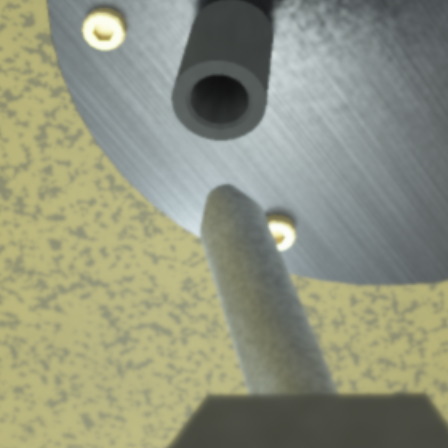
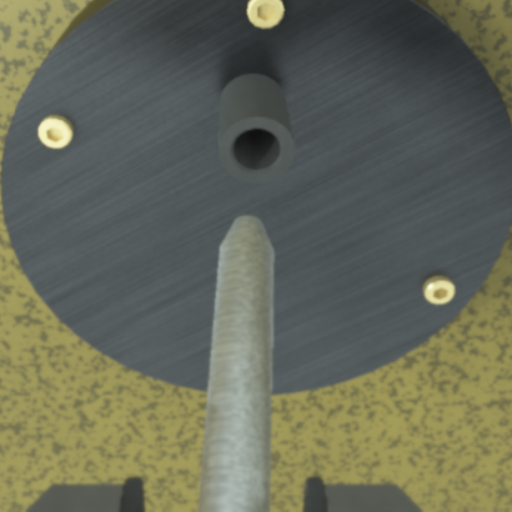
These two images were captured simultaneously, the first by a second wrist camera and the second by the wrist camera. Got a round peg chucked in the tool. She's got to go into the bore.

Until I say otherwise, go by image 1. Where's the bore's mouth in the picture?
[219, 101]

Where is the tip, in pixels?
[222, 197]

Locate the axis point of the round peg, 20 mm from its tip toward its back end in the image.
[284, 370]

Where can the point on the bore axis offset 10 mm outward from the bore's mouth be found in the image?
[208, 156]

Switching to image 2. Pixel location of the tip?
[248, 222]

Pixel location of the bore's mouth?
[256, 151]

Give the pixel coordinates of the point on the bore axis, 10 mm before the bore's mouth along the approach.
[260, 190]

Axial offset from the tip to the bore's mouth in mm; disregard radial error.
14.3 mm

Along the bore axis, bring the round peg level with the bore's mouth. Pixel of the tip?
[244, 162]

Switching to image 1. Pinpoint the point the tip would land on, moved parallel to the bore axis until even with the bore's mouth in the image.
[235, 113]

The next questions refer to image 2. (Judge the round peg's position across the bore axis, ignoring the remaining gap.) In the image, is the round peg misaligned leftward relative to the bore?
Yes

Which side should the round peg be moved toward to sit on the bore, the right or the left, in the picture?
right

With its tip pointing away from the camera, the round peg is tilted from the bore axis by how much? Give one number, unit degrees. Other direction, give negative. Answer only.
-20

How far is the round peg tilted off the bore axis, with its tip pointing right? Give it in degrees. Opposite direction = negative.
6

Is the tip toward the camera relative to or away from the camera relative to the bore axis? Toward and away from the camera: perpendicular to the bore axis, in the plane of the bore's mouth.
Away

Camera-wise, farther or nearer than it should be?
Farther

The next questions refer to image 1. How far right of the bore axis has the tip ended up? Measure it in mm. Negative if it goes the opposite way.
2.2
